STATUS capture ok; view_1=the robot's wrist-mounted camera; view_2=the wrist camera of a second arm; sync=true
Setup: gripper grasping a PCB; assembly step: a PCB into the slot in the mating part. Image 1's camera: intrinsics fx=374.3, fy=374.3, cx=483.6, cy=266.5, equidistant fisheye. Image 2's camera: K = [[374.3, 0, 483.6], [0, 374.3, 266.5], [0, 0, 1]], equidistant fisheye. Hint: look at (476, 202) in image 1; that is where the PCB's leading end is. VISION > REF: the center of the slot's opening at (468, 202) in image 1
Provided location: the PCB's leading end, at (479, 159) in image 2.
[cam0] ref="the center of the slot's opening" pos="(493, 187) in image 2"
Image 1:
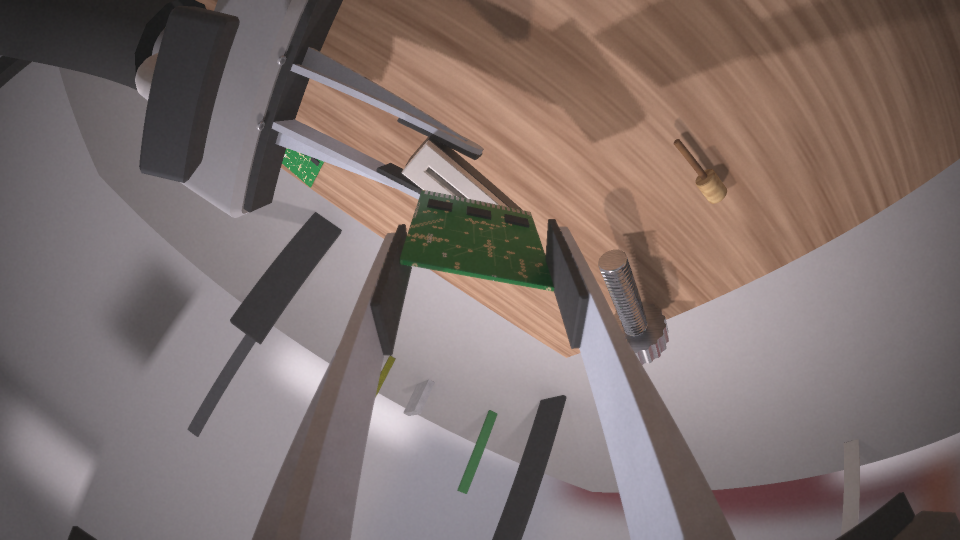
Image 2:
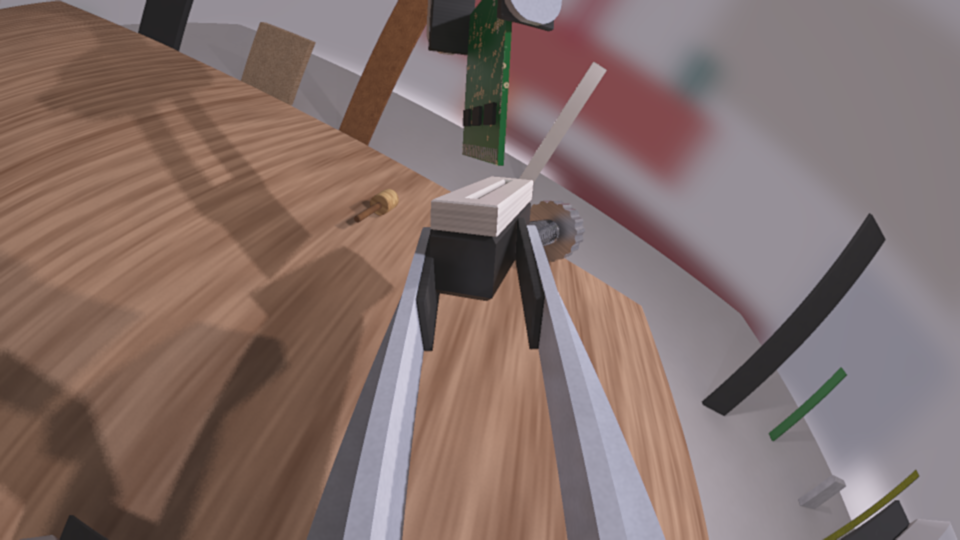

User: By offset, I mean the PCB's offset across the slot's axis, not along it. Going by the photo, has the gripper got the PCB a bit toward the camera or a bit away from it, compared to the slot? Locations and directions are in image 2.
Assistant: A bit away from the camera, 1.2 mm.

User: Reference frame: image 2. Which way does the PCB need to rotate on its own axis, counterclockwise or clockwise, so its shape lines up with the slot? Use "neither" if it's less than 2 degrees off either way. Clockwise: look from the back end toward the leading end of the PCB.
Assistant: Clockwise

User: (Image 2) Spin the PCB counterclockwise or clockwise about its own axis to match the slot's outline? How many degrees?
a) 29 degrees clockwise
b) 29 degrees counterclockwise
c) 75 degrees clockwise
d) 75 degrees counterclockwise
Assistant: a

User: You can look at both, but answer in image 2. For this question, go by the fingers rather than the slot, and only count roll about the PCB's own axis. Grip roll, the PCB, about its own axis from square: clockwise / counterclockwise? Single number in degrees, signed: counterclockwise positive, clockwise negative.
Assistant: -15

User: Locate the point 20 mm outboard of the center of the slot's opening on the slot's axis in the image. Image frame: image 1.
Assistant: (468, 224)

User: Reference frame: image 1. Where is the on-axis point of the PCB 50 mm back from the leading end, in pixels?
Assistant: (479, 273)

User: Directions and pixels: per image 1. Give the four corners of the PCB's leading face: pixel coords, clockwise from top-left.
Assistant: (422, 189), (529, 211), (528, 215), (421, 193)

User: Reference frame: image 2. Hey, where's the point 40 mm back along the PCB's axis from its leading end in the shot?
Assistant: (486, 28)

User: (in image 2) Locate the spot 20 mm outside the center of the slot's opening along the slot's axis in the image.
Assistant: (497, 119)

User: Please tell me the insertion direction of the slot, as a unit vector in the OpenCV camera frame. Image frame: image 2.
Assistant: [-0.05, 0.94, 0.34]

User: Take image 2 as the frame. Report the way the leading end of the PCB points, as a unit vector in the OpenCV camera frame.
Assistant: [-0.05, 0.94, 0.34]

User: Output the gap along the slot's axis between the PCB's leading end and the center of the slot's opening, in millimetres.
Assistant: 8.0 mm

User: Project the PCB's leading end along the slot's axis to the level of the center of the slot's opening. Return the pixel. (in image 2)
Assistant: (477, 185)

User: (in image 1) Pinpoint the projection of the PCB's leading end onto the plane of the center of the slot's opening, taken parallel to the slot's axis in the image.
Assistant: (476, 194)
